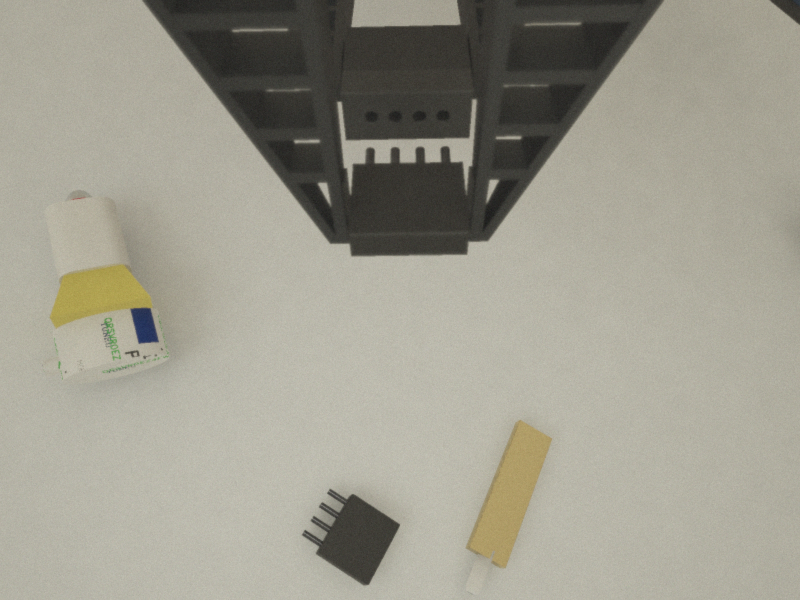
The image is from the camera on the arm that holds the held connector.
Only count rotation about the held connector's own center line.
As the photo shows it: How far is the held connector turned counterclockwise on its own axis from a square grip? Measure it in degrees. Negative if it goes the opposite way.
0
